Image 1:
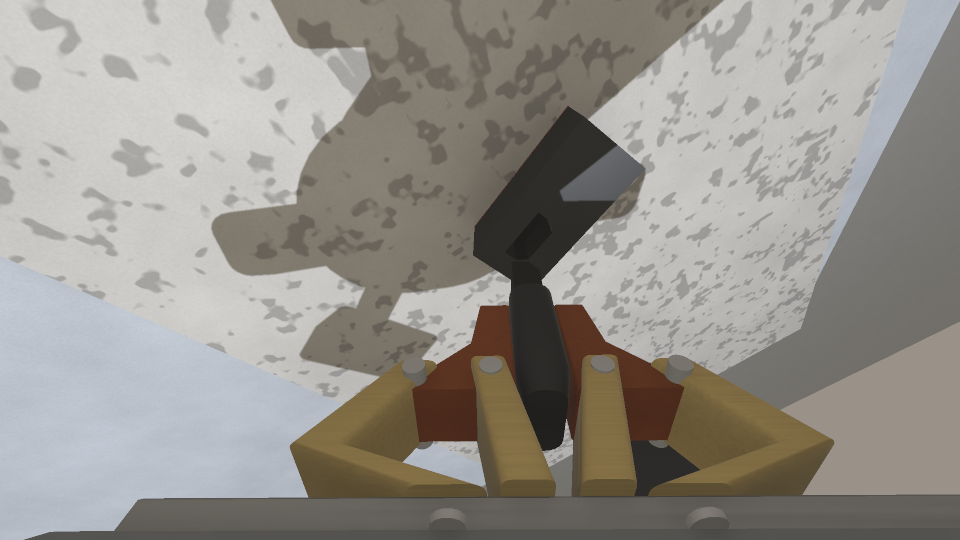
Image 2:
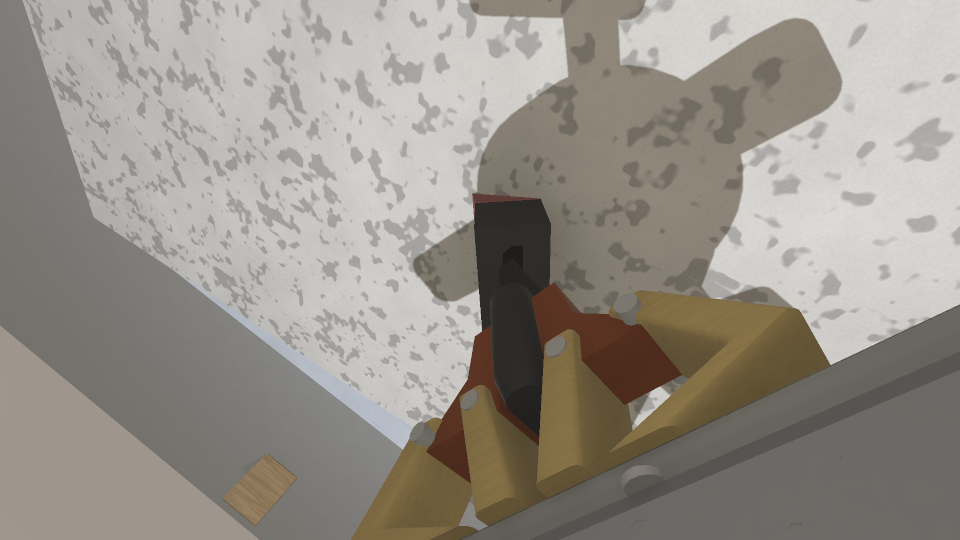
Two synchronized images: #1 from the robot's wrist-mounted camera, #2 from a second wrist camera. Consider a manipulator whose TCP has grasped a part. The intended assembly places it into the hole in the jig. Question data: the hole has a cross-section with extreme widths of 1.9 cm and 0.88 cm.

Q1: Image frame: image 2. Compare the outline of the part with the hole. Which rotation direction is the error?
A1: Counterclockwise
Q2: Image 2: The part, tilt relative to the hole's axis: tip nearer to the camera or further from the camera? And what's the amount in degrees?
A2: Further, 1 degree
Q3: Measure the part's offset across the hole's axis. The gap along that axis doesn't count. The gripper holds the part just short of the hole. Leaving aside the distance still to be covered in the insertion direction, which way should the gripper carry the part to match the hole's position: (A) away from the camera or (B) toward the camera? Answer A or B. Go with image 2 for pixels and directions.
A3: A
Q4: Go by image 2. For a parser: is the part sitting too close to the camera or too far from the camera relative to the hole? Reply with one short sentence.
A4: It is too close to the camera.
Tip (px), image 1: (524, 287)
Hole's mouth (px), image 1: (530, 239)
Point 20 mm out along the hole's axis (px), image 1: (537, 266)
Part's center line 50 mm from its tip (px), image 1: (543, 418)
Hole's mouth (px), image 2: (514, 269)
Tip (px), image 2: (520, 286)
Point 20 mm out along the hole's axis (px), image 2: (519, 298)
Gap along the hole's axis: 23.7 mm
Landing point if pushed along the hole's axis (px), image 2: (514, 252)
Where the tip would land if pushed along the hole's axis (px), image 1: (518, 253)
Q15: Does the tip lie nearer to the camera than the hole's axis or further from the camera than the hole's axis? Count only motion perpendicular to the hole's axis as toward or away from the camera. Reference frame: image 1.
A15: Further
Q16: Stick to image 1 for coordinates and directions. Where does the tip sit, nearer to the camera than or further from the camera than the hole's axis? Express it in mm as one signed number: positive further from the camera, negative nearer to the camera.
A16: 4.3
